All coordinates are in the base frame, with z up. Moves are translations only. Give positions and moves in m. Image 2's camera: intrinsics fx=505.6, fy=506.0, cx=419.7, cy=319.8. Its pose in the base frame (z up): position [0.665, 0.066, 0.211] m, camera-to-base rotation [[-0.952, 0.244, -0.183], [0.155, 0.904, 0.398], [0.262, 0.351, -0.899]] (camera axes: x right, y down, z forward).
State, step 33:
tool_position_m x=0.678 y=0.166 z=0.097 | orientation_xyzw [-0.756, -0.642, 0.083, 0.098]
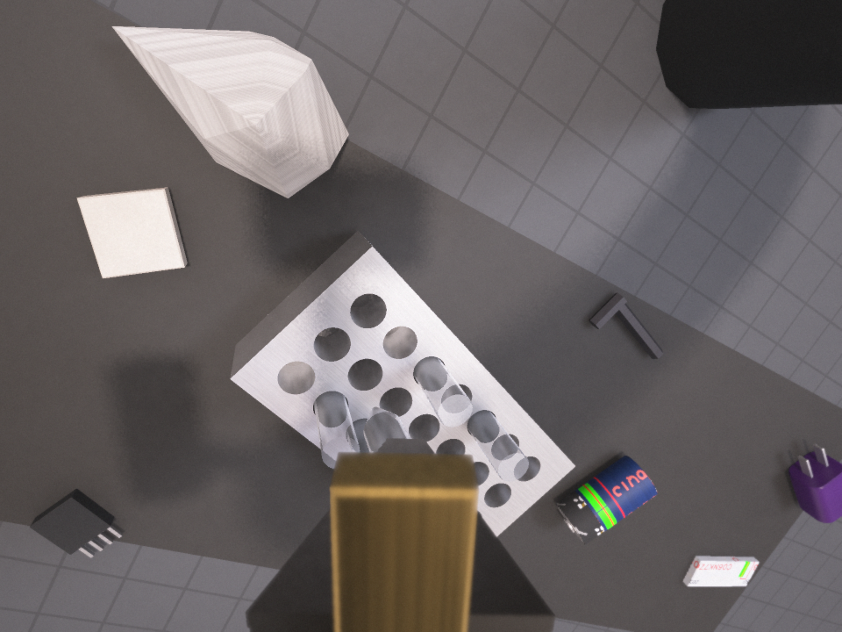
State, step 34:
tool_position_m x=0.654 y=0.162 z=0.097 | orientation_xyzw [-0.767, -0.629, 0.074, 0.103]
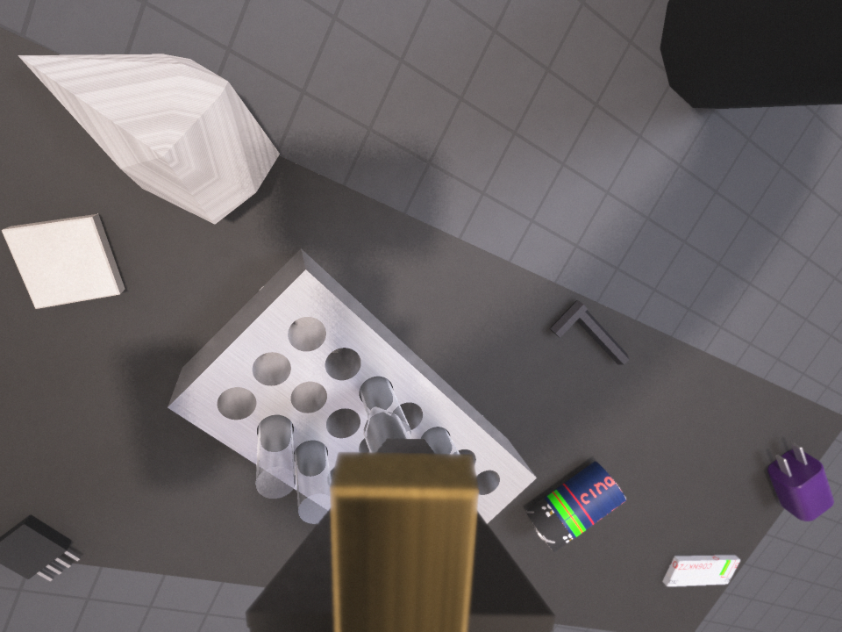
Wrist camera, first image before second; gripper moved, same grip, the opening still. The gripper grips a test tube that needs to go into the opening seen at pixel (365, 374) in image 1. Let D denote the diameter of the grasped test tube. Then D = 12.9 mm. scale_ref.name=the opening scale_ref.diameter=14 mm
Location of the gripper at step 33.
x=0.678 y=0.166 z=0.097
